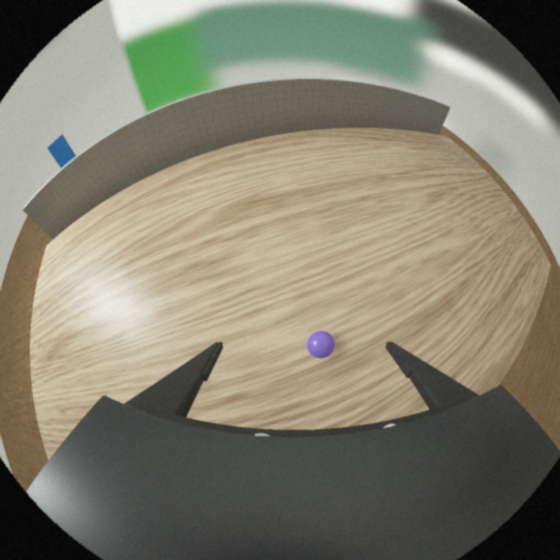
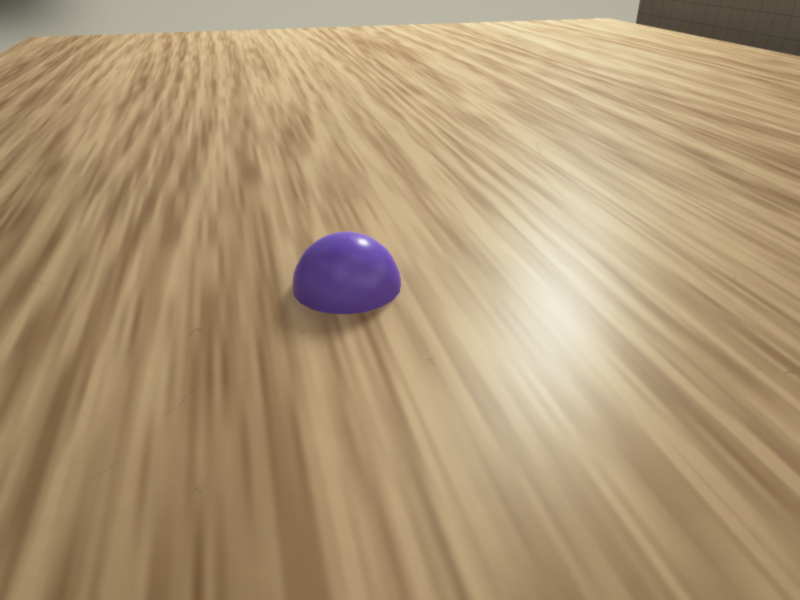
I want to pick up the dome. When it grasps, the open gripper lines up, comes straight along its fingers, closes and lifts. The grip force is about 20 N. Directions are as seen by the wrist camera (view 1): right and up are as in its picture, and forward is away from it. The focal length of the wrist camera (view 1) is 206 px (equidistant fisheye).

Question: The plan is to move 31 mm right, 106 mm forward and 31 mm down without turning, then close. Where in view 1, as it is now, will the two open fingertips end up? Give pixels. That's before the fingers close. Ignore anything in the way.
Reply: (280, 342) and (362, 341)

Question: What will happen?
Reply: It slips out of the fingers as they lift.

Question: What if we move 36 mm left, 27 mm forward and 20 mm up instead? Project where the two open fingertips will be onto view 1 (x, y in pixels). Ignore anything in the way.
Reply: (184, 302) and (318, 306)

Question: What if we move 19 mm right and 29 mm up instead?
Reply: (256, 292) and (415, 292)
